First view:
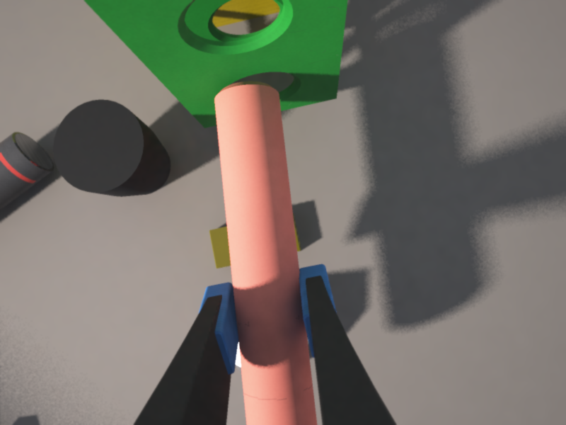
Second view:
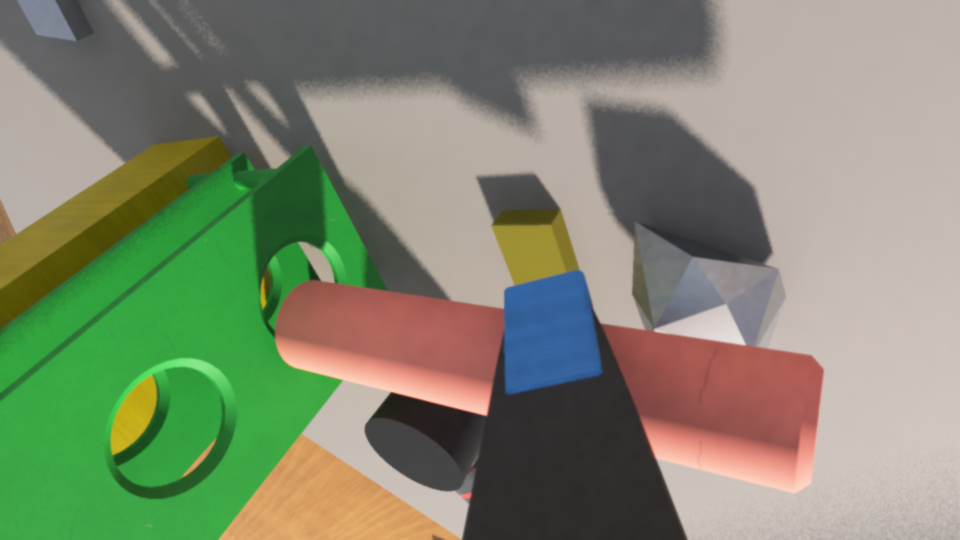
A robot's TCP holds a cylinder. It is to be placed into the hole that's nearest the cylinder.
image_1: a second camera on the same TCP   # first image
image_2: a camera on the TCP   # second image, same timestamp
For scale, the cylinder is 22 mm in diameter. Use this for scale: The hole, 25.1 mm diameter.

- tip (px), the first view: (246, 92)
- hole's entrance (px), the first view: (261, 91)
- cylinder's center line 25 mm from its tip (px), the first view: (254, 164)
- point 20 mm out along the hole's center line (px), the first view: (272, 145)
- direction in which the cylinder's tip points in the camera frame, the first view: [-0.11, -0.99, 0.10]
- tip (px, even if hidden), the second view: (304, 323)
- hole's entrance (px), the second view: (306, 291)
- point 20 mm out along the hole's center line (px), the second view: (364, 296)
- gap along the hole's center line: 2.0 mm
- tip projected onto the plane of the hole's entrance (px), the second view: (298, 322)
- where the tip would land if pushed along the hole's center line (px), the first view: (245, 87)
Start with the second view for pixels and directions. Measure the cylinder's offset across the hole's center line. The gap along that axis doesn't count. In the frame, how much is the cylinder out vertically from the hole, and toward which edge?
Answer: 7.9 mm, toward the bottom edge
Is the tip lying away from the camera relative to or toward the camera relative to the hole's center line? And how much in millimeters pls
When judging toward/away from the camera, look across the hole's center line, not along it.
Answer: 1.1 mm toward
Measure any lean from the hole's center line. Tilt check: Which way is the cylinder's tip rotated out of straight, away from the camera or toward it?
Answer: The tip is rotated 4° toward the camera.
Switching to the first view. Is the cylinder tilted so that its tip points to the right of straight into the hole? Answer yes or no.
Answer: yes
